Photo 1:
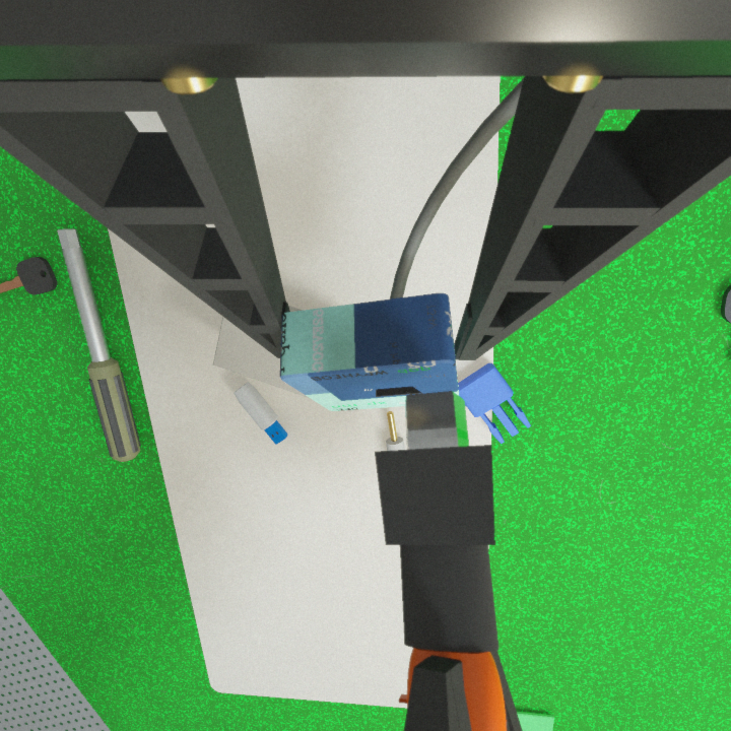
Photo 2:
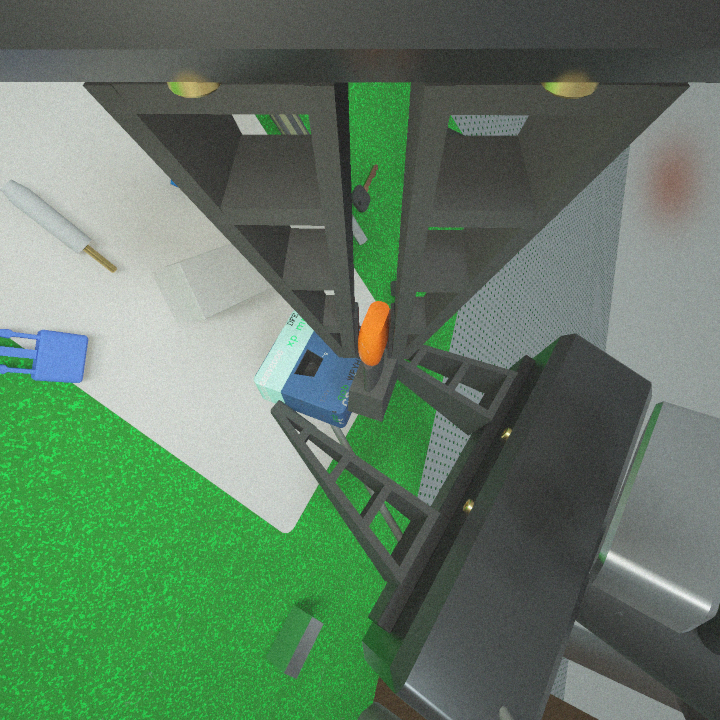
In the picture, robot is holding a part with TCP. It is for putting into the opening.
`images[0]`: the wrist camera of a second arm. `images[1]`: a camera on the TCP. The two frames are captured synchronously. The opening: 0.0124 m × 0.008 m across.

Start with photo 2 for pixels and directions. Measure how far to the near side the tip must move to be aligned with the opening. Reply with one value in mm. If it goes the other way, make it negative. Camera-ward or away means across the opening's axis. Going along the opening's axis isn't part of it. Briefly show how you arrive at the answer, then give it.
Photo 2: tip at (373, 404), opening at (309, 364)
Photo 1: tip at (431, 397), opening at (396, 391)
Let g be the gap along the axis, d the offset away from photo 2's camera, and s the offset to the right in photo 2
s ≈ 22.4 mm
In photo 2 it looks -19.6 mm out along the axis: 0.5 g + 0.86 d - 0.11 s = -19.6
In photo 1 it looks 1.3 mm out along the axis: 0.97 g + 0.15 d - 0.19 s = 1.3
Solving: g = 9.7 mm, d = -25.6 mm
=> -25.6
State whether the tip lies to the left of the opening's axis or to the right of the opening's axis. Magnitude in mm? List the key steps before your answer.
Tip at (373, 404), opening at (309, 364)
Gap along the axis ≈ 9.7 mm
Pushed straight in, it lands at (372, 414)
Its miss has a component of 56.2 px right
Scale that way ≈ 2.51 px/mm
Offset = 56.2 / 2.51 = 22.4 mm
=> 22.4 mm right
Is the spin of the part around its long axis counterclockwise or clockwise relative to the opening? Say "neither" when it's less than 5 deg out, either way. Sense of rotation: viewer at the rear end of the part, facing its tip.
neither
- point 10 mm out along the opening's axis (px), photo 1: (398, 429)
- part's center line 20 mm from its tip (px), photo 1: (440, 515)
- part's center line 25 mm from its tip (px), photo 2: (374, 371)
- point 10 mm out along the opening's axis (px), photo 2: (306, 352)
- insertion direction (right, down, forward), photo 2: [0.02, 0.50, 0.87]
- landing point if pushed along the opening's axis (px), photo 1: (427, 345)
